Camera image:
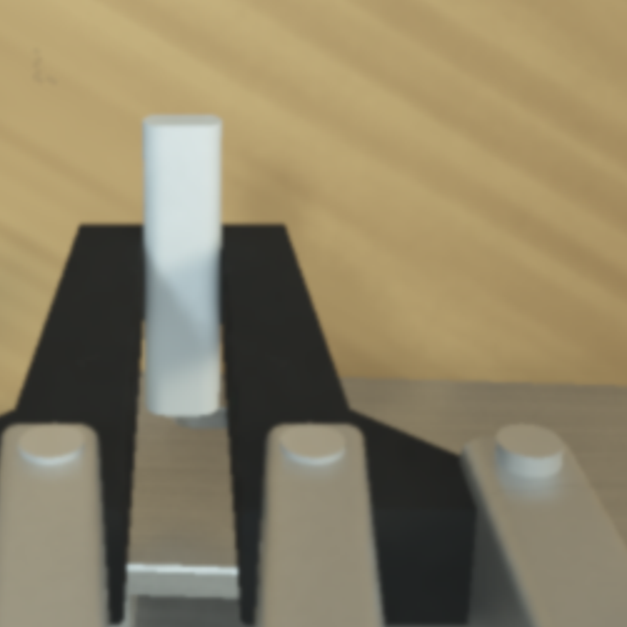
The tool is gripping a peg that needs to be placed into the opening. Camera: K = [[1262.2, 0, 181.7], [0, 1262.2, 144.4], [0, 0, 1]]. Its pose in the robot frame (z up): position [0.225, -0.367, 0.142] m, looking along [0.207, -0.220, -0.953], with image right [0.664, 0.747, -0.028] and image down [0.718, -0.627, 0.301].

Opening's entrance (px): (206, 417)
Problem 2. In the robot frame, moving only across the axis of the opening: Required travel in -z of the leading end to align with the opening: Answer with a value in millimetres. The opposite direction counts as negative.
15.7
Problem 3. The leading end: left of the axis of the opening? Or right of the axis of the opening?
Left
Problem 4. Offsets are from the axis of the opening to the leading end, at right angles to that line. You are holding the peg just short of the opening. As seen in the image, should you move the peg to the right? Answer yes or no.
Yes
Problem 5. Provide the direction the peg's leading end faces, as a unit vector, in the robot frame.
[0.75, -0.66, 0.00]
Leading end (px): (182, 405)
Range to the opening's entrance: 16.1 cm
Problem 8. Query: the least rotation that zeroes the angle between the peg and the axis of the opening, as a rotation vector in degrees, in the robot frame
[0, 0, -1]
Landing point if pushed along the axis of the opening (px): (180, 487)
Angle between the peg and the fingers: 90 degrees
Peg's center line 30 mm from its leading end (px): (182, 145)
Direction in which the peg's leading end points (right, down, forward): [0.00, 0.95, 0.30]
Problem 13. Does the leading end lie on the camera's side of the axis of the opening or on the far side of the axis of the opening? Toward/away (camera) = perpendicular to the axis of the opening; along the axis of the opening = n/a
Camera's side
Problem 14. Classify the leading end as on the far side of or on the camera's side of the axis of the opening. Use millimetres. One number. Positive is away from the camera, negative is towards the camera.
-15.6
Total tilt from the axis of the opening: 1 degree
